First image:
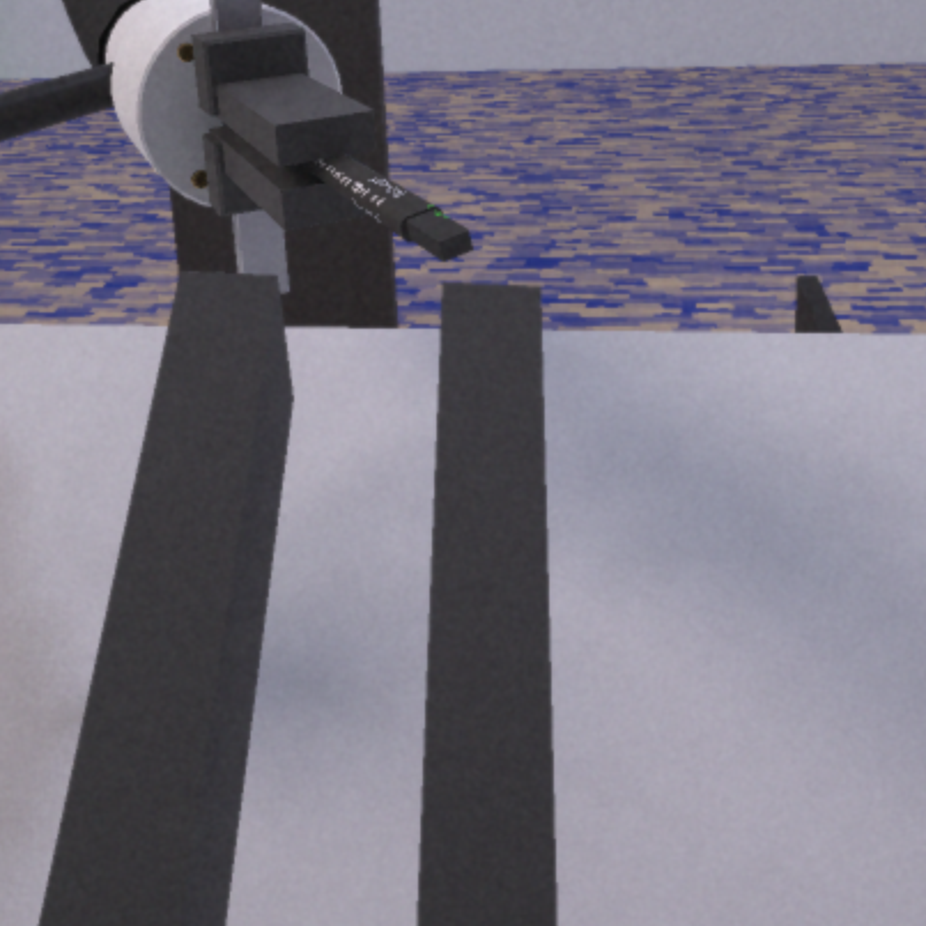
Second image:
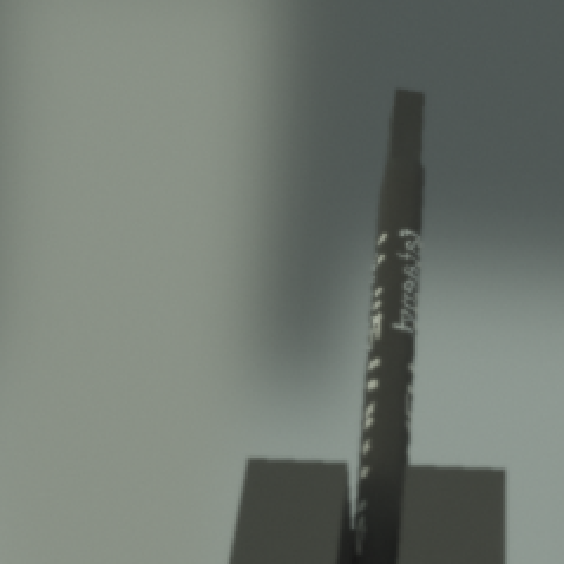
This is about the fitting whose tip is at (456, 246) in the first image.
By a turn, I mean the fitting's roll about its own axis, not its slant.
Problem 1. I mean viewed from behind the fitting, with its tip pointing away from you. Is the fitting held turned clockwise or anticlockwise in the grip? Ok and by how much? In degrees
10° clockwise
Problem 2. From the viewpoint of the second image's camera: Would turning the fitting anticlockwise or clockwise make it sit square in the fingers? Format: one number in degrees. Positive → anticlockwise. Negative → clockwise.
10
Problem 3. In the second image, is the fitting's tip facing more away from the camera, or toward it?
away
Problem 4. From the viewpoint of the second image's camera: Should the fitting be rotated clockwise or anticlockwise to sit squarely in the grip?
anticlockwise
